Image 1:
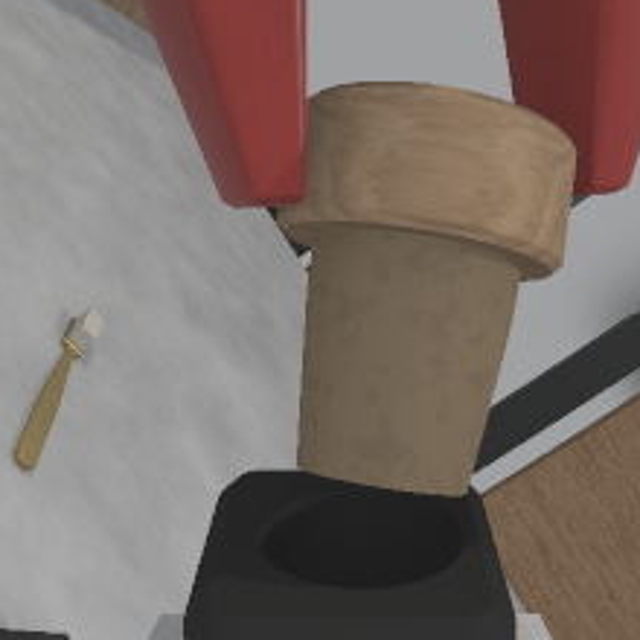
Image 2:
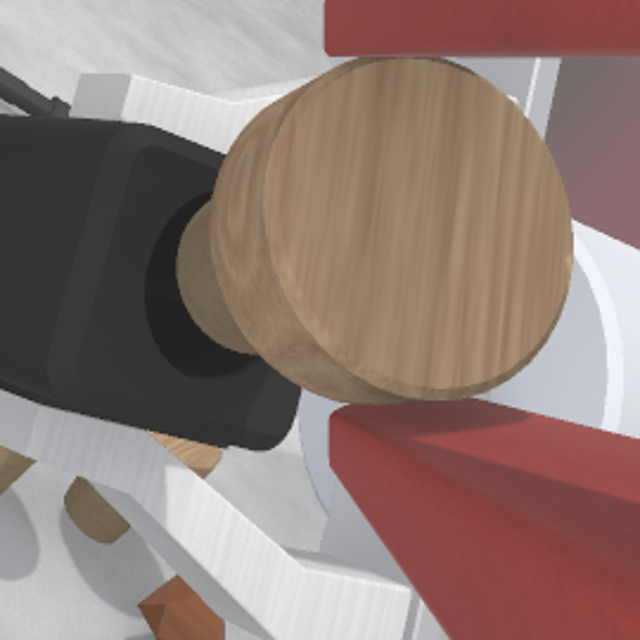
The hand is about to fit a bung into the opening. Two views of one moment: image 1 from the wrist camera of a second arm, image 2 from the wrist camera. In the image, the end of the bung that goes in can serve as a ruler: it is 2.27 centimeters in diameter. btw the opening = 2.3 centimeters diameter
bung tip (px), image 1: [381, 479]
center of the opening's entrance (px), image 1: [361, 534]
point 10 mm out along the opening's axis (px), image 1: [362, 451]
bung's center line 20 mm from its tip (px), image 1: [410, 298]
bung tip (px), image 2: [252, 271]
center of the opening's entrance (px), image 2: [222, 284]
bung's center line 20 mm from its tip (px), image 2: [330, 247]
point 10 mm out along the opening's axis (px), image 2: [277, 296]
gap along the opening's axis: 6.1 mm
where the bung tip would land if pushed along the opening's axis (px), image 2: [218, 264]
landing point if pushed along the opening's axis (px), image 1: [380, 529]
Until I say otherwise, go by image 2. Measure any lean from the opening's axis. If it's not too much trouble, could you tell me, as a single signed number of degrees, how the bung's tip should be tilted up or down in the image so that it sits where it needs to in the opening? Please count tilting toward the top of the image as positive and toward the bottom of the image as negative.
+11°
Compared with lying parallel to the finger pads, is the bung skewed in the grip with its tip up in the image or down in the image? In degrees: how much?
15 degrees down
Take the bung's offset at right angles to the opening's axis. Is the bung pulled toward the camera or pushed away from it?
pulled
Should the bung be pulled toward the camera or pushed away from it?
pushed
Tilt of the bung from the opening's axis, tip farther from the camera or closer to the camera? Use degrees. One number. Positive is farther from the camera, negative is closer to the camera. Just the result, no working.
19
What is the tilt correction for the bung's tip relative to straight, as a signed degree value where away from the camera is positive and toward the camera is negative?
-19°
